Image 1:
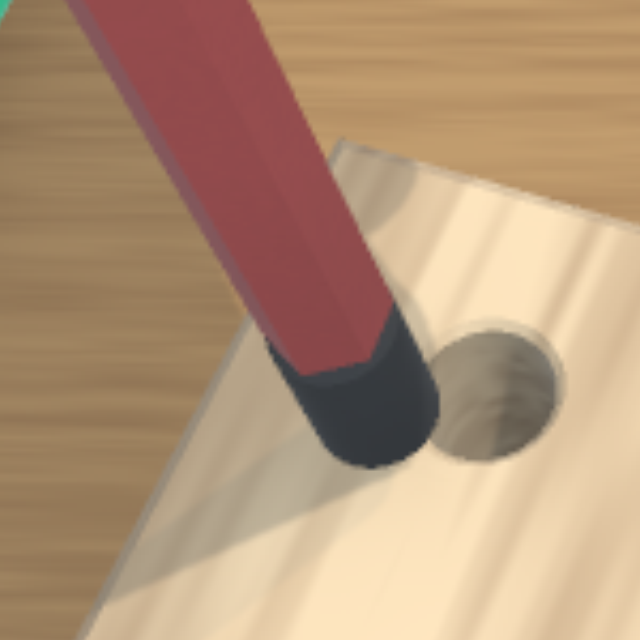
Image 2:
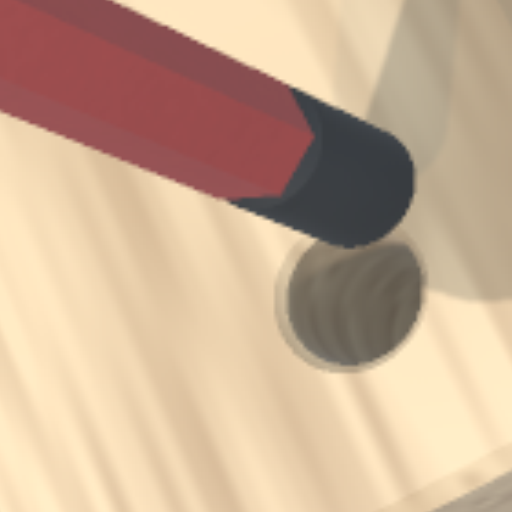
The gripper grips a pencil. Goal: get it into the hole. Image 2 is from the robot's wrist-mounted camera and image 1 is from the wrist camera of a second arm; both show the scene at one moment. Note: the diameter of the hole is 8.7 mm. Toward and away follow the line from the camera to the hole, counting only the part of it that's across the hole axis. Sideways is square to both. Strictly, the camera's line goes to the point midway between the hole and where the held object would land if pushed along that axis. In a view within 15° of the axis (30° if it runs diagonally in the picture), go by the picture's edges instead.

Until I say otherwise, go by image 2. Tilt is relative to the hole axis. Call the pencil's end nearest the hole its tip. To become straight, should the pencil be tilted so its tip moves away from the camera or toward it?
It should be tilted so its tip moves away from the camera.

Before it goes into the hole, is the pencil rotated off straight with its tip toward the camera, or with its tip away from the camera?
It's rotated with its tip toward the camera.

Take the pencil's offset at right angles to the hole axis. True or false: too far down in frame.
False
